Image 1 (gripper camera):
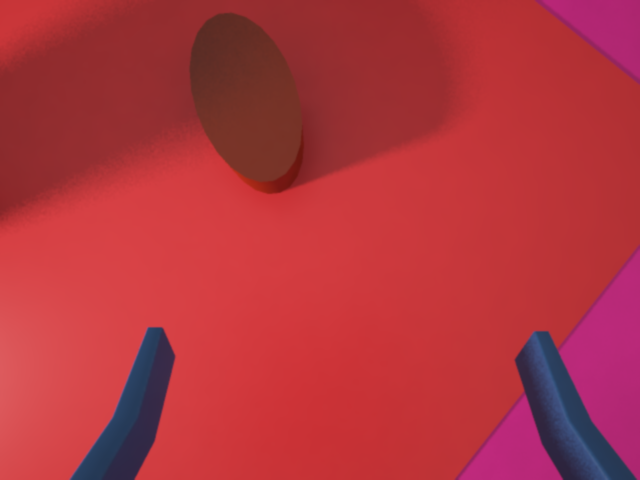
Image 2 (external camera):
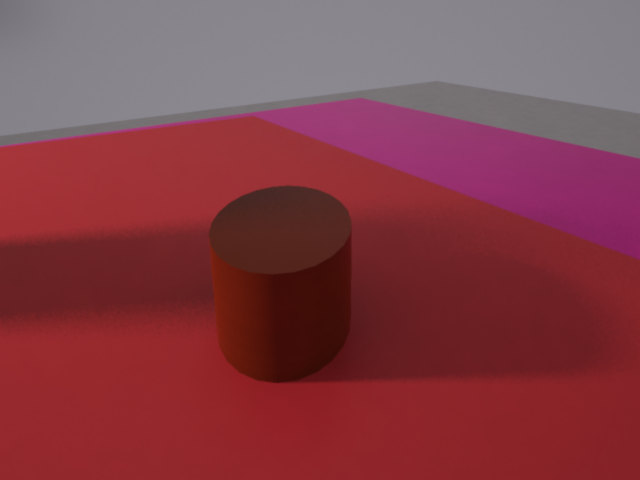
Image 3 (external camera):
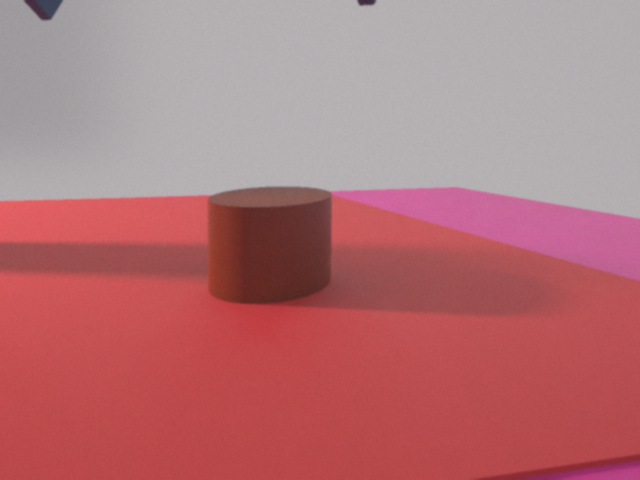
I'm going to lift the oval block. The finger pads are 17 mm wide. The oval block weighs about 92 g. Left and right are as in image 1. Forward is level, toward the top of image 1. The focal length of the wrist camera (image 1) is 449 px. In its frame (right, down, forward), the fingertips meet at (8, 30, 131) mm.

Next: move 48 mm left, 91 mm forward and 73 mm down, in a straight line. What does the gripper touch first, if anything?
Nothing

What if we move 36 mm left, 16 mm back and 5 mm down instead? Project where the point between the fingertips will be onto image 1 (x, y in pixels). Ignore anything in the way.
(226, 394)

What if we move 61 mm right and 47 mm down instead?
(493, 323)

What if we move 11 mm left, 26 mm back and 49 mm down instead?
(311, 388)

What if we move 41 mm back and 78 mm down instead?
(335, 405)
